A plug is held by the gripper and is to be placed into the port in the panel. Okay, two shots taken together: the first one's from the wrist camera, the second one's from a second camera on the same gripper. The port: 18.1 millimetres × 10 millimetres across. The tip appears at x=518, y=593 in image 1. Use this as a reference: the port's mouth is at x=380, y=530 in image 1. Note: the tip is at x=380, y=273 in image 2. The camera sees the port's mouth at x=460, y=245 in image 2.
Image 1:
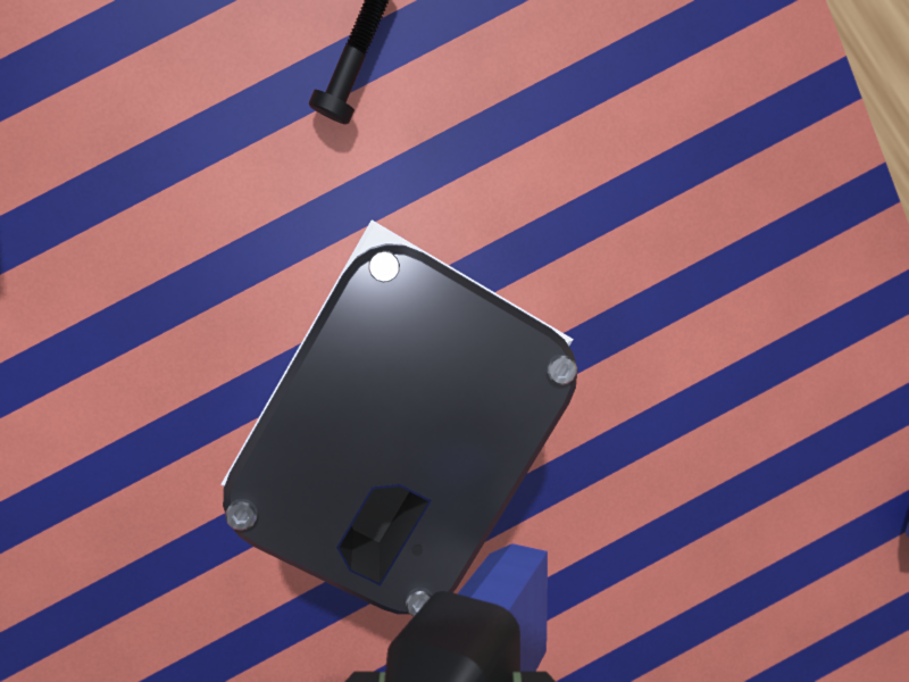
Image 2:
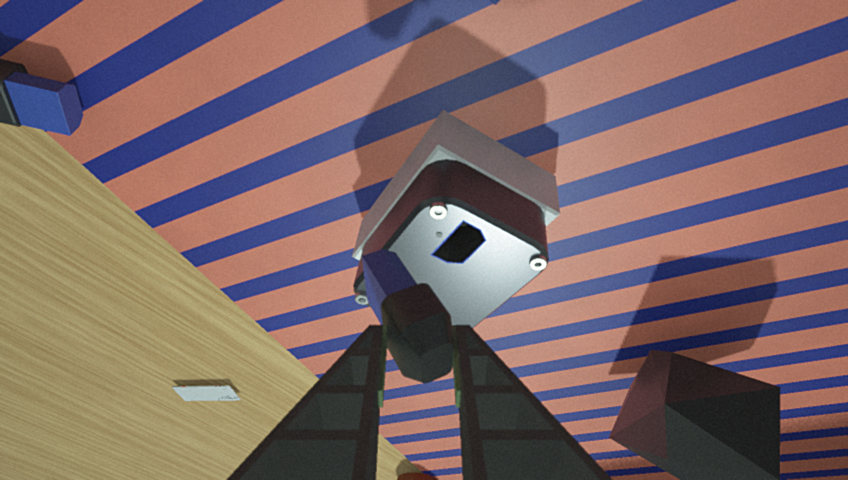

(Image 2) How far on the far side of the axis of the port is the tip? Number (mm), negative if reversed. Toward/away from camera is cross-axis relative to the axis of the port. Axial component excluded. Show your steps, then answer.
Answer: Image 2: tip at x=380, y=273, port at x=460, y=245
Image 1: tip at x=518, y=593, port at x=380, y=530
Let g be the gap along the axis, d the offset away from image 2's camera, and s the offset to the right in image 2
s ≈ -22.4 mm
In image 2 it looks 9.6 mm out along the axis: 0.71 g + 0.7 d + 0.07 s = 9.6
In image 1 it looks 10.8 mm out along the axis: 0.4 g - 0.91 d - 0.08 s = 10.8
Solving: g = 17.8 mm, d = -2.1 mm
Answer: -2.1

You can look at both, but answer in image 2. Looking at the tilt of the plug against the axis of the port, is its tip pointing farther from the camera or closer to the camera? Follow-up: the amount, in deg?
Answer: Farther, 9 degrees

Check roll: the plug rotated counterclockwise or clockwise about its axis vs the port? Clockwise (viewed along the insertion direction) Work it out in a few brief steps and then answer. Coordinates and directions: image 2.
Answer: Across its tip, its midline runs from x=364, y=278 to x=396, y=267
Matched to the port, that would run from x=365, y=271 to x=394, y=275
So it's rolled about 31° counterclockwise
Answer: Counterclockwise

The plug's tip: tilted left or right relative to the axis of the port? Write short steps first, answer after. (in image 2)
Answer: Tip at x=380, y=273
30 mm back along its center line: x=427, y=348
If it were straight, that would be at x=361, y=364
The difference has a component of 63.5 px right
At about 4.07 px/mm, that's 63.5 / 4.07 = 15.6 mm
Its rear end leans asin(15.6 / 30) = 31° that way, so its tip points left
Answer: Left
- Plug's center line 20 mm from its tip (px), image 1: x=467, y=671
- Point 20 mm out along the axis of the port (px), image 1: x=381, y=584
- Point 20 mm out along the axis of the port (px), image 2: x=457, y=294
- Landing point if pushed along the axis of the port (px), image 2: x=389, y=230
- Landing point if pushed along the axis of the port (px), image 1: x=499, y=545
